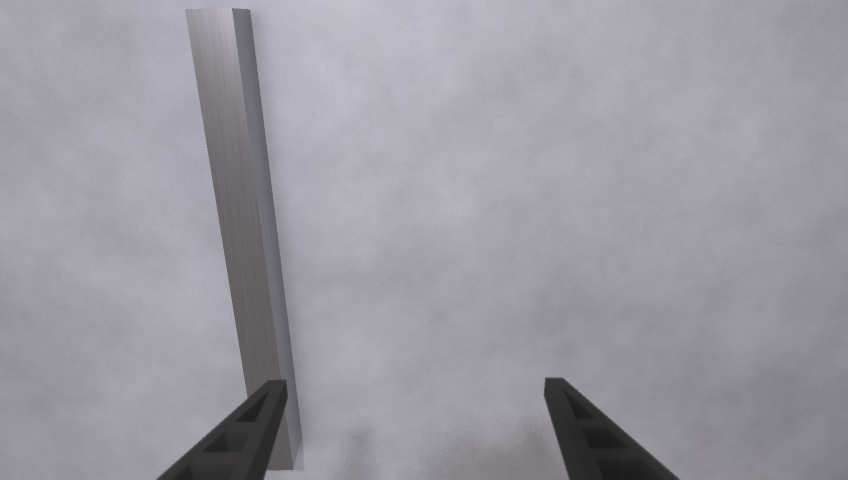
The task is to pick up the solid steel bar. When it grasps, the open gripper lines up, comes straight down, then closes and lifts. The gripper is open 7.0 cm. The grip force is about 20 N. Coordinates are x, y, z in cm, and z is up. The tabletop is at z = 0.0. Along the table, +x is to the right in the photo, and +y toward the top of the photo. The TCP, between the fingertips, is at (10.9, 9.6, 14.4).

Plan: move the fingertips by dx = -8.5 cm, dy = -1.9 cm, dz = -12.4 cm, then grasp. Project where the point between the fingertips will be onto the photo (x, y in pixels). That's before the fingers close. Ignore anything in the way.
(241, 266)

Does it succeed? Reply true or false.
true
